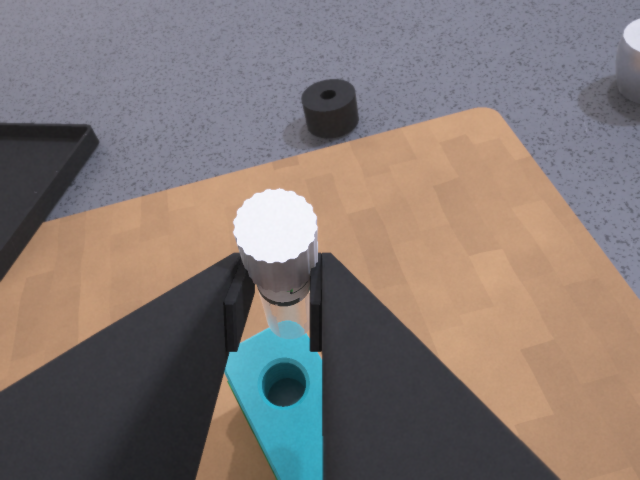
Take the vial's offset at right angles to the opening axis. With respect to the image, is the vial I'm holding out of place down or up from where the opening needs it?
up
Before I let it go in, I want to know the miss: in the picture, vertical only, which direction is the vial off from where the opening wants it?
Up
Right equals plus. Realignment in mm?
-4.1 mm
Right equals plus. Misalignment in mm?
4.1 mm
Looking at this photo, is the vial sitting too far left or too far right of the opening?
It's sitting too far right.
